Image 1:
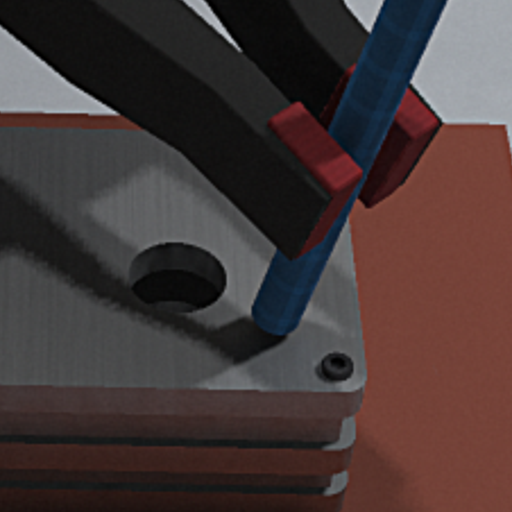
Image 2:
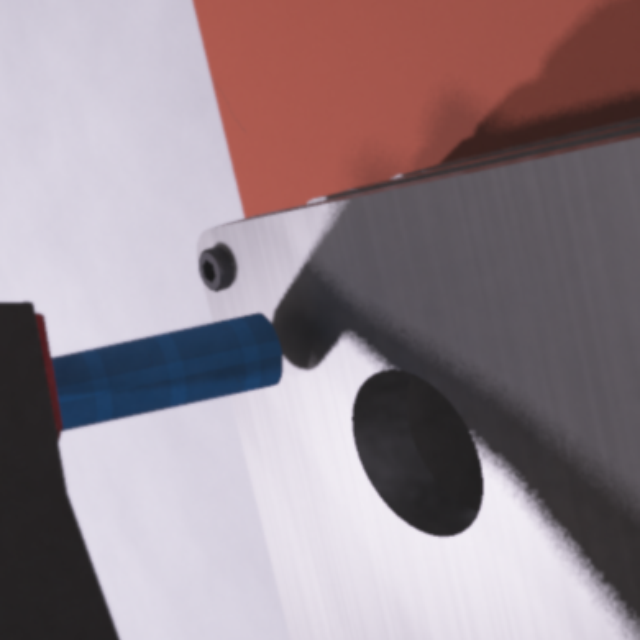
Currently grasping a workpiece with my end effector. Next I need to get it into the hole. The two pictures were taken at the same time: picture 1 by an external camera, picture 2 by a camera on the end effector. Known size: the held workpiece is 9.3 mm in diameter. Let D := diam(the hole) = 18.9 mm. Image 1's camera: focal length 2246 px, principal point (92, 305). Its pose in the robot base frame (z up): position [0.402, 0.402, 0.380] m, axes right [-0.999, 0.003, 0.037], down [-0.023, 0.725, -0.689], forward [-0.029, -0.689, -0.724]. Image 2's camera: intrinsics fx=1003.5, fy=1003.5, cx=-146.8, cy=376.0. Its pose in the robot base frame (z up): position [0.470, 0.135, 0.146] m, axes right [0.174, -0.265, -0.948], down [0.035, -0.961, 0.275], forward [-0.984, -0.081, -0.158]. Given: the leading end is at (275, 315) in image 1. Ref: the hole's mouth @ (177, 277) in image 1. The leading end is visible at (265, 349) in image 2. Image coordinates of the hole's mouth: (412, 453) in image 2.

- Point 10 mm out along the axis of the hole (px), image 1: (180, 240)
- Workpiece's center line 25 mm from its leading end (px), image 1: (314, 227)
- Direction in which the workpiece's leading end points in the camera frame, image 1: [-0.22, 0.63, 0.74]
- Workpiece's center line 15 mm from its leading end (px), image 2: (147, 374)
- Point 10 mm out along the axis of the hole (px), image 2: (332, 480)
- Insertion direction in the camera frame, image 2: [0.95, -0.27, 0.16]
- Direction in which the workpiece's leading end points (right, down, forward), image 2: [0.98, -0.21, -0.02]
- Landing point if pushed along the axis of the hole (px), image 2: (288, 342)
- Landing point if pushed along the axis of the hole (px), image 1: (273, 326)
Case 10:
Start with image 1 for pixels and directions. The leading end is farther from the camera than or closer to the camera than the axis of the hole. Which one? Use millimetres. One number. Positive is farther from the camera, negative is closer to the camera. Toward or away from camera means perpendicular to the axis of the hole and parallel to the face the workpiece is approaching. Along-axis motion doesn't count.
-10
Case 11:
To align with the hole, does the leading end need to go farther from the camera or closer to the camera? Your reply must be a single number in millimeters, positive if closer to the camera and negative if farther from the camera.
-10
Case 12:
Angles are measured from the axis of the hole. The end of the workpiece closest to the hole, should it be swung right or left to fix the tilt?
It should be swung right.
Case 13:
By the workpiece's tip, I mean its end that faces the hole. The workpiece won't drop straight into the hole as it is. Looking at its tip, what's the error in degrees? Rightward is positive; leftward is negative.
-11°
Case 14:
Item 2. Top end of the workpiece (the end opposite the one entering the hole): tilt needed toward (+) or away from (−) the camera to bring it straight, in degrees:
-2°
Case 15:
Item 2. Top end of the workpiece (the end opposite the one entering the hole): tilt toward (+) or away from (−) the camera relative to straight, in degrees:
2°
